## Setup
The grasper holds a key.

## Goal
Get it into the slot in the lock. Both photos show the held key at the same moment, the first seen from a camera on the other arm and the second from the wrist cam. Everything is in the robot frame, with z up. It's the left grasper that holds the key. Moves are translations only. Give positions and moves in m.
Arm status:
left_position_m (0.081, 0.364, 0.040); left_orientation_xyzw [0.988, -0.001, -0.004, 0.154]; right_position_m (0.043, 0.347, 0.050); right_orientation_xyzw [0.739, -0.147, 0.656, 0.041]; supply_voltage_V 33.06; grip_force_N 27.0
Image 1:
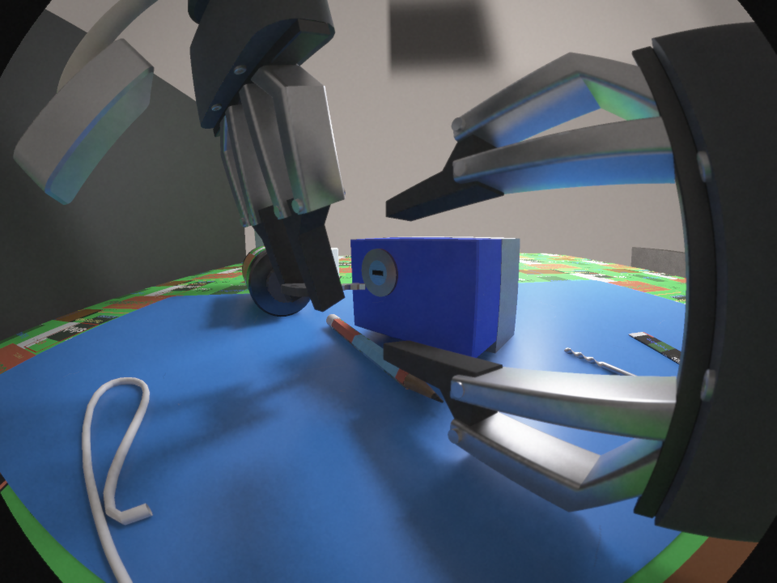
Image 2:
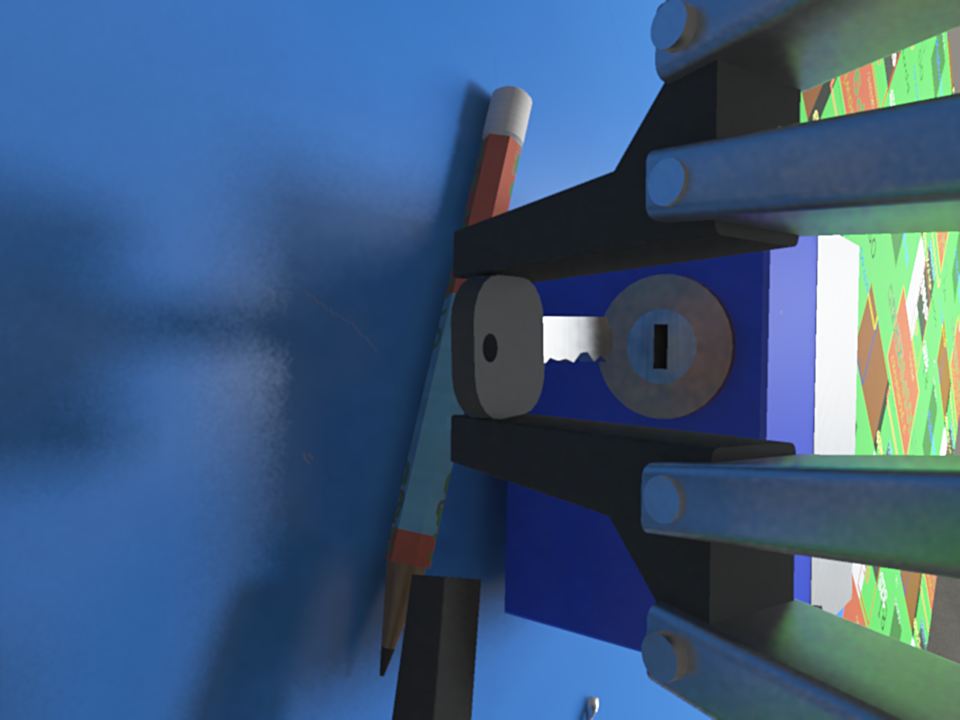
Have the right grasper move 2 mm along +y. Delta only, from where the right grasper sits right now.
(0.000, 0.002, 0.000)
